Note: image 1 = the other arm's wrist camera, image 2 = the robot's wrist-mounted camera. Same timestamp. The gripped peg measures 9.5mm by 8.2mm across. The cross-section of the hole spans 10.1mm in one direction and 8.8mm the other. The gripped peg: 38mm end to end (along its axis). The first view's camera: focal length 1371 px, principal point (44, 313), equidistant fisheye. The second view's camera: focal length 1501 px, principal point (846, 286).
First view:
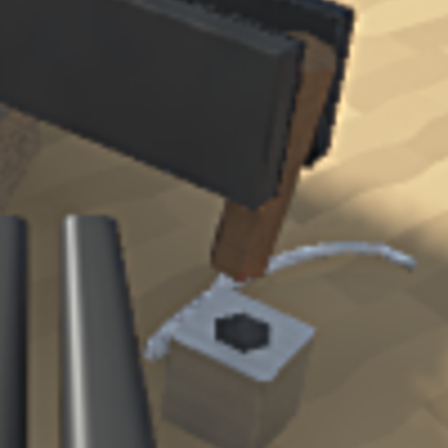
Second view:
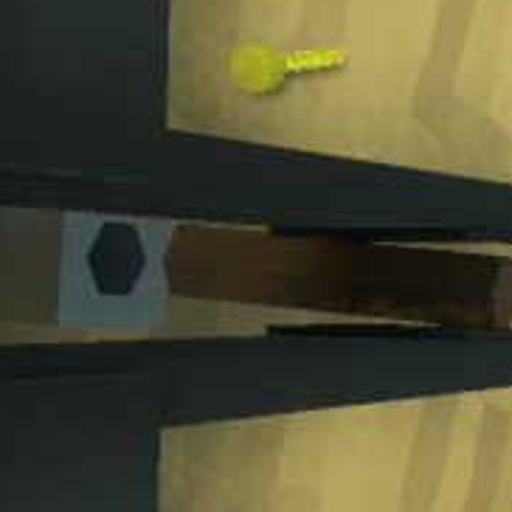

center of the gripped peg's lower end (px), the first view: (238, 261)
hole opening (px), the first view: (243, 332)
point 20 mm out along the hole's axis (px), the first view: (260, 225)
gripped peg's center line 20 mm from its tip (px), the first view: (271, 158)
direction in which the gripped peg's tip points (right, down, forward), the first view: [-0.14, 0.69, 0.71]
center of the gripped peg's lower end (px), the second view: (185, 259)
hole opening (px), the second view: (117, 259)
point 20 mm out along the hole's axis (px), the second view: (262, 269)
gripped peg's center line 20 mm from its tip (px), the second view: (350, 277)
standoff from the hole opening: 12 mm
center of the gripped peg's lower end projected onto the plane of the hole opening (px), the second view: (99, 253)
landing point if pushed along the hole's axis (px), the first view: (228, 322)
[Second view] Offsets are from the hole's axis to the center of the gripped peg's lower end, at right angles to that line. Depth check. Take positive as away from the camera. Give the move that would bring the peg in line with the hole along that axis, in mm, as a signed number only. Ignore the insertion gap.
+3
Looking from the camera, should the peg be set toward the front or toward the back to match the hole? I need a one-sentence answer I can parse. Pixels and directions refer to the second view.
It should be set toward the back.
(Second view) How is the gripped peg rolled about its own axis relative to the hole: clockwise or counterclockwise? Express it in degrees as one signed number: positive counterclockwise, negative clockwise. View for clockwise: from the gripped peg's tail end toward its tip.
0
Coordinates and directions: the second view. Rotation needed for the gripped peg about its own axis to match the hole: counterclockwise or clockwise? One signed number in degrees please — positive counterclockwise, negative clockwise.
0
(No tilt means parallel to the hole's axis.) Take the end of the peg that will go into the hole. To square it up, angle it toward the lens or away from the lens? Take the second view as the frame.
Away from the lens
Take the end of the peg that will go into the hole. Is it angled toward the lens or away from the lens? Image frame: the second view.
Toward the lens
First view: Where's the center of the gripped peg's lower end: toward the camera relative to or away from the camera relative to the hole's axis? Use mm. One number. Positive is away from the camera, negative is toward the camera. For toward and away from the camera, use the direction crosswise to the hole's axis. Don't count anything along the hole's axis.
2
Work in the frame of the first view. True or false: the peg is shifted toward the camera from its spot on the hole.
False
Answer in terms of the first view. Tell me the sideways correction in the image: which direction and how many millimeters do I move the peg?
Right, 2 mm
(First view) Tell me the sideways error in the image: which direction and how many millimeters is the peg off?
Left, 2 mm
